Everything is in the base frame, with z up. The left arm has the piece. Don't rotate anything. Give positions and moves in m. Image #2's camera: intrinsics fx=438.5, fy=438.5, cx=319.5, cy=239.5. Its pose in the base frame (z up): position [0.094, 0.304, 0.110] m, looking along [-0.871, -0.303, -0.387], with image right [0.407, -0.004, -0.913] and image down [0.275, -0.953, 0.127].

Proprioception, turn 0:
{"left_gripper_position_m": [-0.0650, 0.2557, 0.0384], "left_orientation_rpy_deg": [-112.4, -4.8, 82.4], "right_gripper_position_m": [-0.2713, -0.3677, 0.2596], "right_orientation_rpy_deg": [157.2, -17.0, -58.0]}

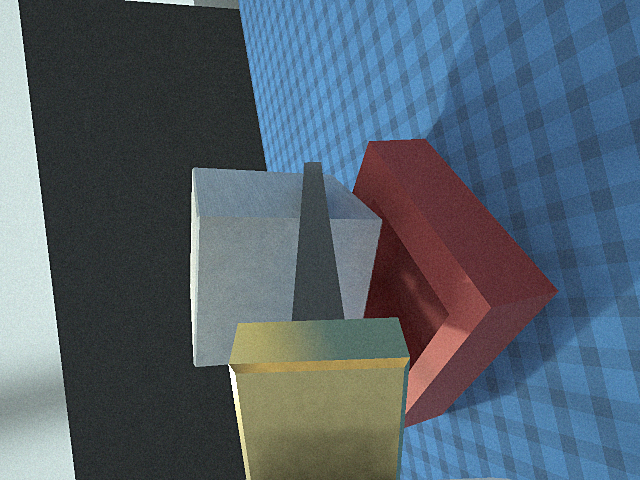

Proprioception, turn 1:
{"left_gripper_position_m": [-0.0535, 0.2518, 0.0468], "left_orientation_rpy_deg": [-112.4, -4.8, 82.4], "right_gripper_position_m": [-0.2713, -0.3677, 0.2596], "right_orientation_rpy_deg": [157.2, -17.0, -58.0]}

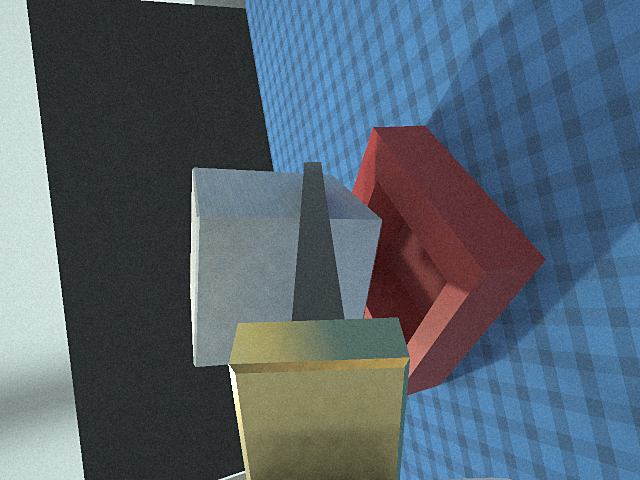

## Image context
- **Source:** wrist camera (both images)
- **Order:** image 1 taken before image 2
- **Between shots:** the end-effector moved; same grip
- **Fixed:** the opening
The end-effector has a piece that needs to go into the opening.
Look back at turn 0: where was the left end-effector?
[-0.0650, 0.2557, 0.0384]
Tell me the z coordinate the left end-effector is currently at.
0.0468 m
